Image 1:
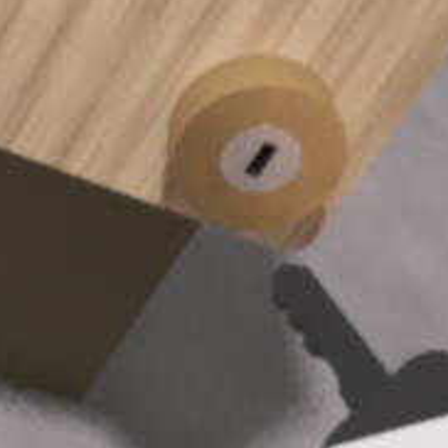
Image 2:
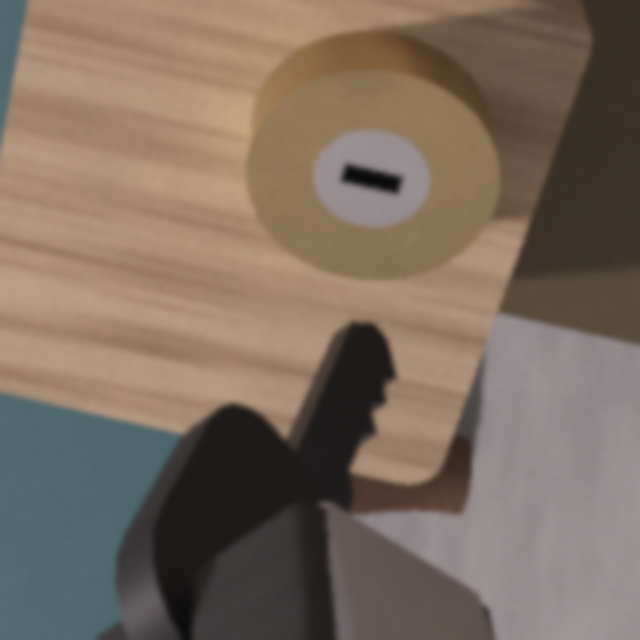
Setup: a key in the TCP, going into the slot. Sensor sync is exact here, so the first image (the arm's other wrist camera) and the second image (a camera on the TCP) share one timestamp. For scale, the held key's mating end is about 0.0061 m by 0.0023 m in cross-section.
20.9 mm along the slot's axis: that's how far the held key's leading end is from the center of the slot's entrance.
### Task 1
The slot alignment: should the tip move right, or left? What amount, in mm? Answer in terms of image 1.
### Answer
Right, 0.4 mm
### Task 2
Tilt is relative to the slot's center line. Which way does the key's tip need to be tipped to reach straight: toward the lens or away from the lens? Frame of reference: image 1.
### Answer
Toward the lens, by 6°.
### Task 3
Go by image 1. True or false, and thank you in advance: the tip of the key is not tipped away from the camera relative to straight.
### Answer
False
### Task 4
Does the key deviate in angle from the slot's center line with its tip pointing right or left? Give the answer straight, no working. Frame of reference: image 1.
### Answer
Left
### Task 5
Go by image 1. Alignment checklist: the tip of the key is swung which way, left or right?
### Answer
left
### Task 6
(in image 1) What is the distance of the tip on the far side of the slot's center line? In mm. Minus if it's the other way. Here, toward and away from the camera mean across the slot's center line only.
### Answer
-0.5
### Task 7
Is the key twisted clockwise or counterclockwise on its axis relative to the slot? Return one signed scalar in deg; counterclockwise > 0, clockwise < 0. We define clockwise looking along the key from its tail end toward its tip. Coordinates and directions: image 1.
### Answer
-33
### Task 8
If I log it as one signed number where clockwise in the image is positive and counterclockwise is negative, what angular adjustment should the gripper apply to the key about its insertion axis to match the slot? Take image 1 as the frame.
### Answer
-33°
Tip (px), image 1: (282, 273)
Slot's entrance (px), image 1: (261, 159)
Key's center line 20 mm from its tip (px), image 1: (364, 387)
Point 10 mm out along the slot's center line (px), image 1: (272, 211)
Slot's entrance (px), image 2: (371, 178)
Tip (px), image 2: (372, 337)
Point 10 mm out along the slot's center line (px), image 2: (373, 246)
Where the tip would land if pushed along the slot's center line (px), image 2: (368, 183)
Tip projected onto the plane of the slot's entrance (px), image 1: (257, 157)
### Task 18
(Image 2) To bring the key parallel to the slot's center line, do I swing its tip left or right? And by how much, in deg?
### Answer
Left, 13°
